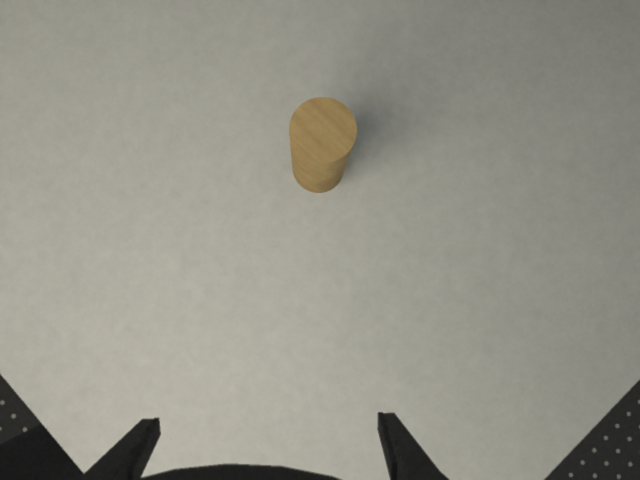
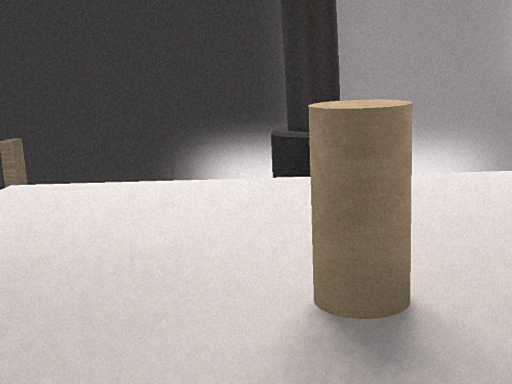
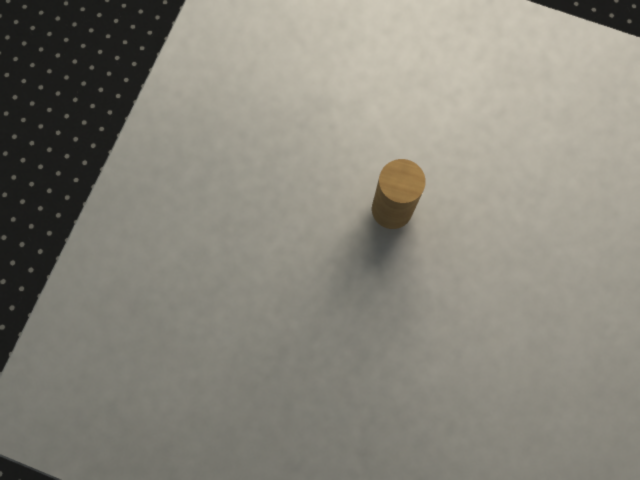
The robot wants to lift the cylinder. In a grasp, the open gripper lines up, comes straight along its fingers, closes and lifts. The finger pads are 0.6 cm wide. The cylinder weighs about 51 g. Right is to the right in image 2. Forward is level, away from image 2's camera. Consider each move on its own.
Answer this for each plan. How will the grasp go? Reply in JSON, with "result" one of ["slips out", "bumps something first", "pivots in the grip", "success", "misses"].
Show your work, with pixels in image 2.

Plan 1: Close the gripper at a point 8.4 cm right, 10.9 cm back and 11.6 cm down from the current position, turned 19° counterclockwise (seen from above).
Open fingertips: (366, 147) and (411, 125)
Their height above the table: 6.5 cm
Way in: clear.
The fingers overlap it by 1.3 cm from their tips.
Width at the pads: 3.5 cm
Once gripped, the pads press on it about 15° from head-on.
Weight: about 51 g
Center of mass: (360, 204)
The pads can hold that.
Answer: {"result": "success"}

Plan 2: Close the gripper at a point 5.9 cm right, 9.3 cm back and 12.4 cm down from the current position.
Open fingertips: (265, 163) and (367, 141)
Their height above the table: 5.8 cm
Way in: clear.
The fingers overlap it by 1.1 cm from their tips.
They meet a corner or a slope.
That's too steep for friction to hold.
Answer: {"result": "slips out"}

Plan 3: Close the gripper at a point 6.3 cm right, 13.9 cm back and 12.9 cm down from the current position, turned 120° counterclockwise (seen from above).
Open fingertips: (255, 186) and (447, 189)
Their height above the table: 5.3 cm
Way in: clear.
Between the pads: nothing. They close 1.4 cm to the side of it.
Answer: {"result": "misses"}

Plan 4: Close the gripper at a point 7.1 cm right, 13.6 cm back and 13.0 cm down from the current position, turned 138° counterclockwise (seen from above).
Open fingertips: (278, 193) and (465, 184)
Their height above the table: 5.1 cm
Way in: clear.
Between the pads: nothing. They close 1.0 cm to the side of it.
Answer: {"result": "misses"}

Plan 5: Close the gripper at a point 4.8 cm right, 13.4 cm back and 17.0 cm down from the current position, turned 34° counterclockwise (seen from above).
Open fingertips: (290, 343) and (314, 272)
Their height above the table: 1.1 cm
Way in: a finger hits the cylinder at (312, 247).
Answer: {"result": "bumps something first"}
